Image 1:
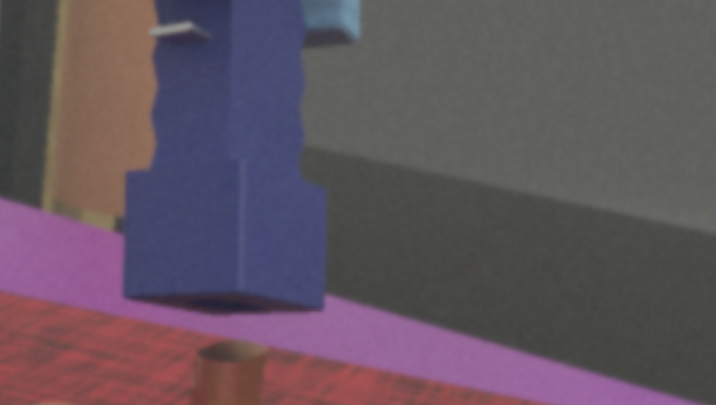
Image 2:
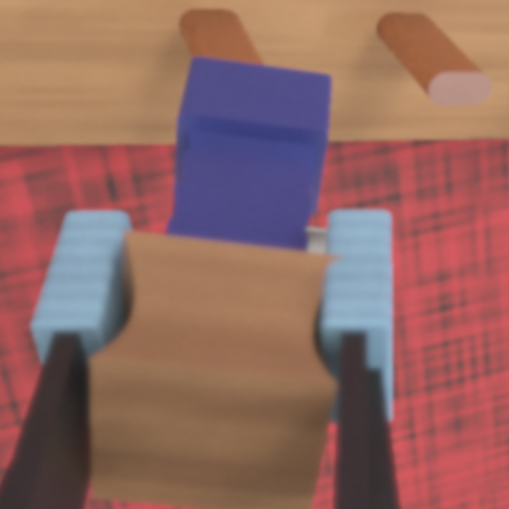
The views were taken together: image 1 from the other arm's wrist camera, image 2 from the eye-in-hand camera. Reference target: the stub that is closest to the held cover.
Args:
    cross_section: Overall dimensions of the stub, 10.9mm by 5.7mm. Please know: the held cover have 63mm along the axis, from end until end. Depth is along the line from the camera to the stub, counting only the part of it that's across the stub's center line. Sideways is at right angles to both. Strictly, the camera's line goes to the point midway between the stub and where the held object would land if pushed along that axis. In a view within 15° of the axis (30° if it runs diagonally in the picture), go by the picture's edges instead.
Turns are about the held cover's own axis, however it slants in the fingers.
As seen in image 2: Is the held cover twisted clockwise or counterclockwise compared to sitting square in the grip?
Clockwise
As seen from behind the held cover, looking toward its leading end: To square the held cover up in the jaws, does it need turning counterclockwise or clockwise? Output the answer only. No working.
Counterclockwise
